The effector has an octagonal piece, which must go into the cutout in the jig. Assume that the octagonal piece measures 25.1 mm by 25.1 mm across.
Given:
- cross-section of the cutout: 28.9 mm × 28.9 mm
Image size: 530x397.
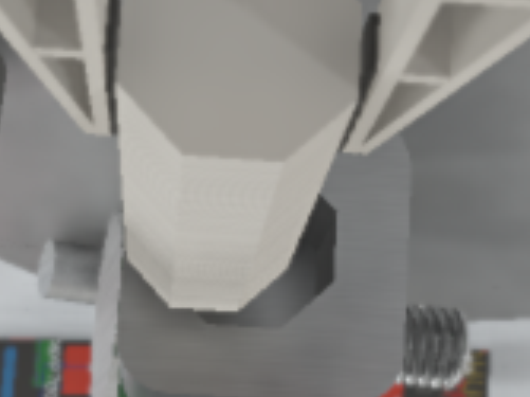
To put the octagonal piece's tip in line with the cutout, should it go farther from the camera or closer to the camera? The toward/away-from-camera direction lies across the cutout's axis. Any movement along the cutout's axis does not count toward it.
Farther

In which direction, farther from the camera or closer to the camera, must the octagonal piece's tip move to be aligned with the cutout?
Farther

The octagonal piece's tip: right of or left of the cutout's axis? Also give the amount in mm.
6.6 mm left

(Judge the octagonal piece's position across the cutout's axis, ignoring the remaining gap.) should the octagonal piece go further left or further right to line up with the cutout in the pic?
further right
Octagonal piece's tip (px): [208, 231]
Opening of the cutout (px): [248, 240]
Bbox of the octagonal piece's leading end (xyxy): [127, 153, 289, 311]
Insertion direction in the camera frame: [-0.03, 0.16, 0.99]
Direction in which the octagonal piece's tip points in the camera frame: [-0.03, 0.16, 0.99]
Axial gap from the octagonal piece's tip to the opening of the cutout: 9.6 mm
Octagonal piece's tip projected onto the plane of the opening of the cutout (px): [206, 247]
